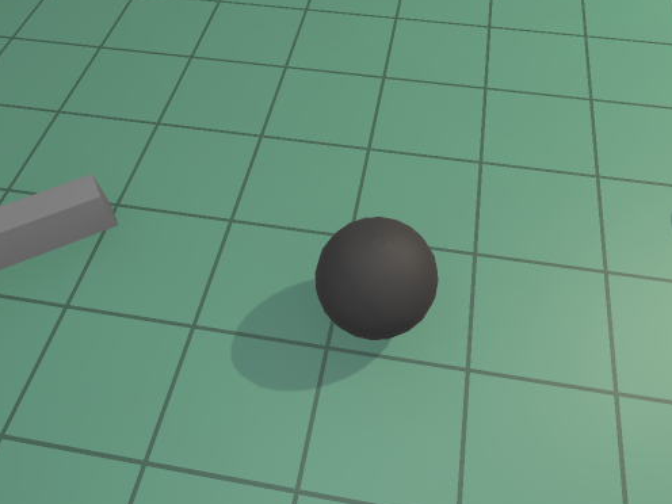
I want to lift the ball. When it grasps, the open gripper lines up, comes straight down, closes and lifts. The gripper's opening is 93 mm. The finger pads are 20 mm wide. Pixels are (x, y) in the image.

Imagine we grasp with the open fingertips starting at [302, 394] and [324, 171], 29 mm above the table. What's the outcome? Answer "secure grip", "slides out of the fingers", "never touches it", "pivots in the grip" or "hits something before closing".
slides out of the fingers
